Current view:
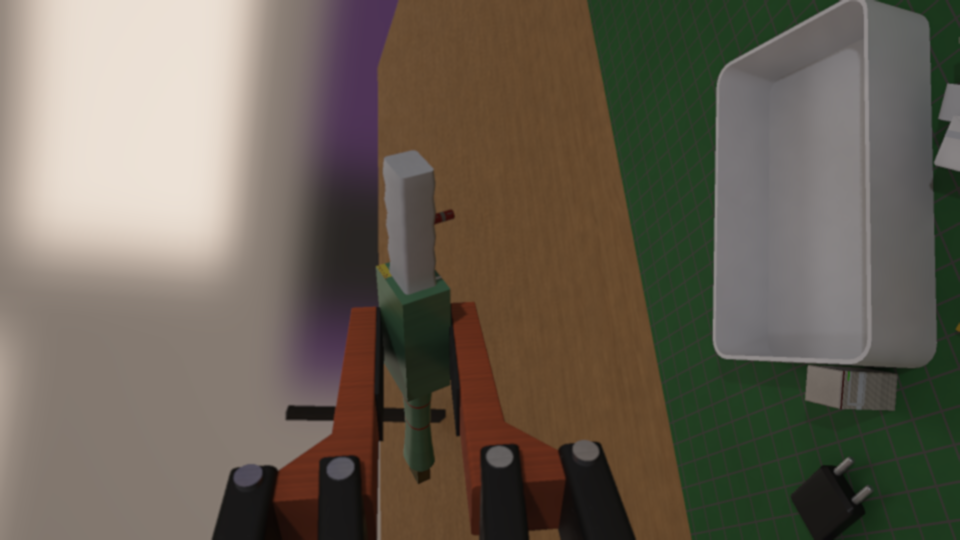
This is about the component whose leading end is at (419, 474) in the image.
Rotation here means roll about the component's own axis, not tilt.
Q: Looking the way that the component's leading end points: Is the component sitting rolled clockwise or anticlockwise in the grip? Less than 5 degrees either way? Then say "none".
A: anticlockwise

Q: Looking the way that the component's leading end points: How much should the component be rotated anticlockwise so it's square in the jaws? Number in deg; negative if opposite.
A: -23

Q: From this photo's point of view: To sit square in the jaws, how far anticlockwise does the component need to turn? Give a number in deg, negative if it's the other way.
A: -23
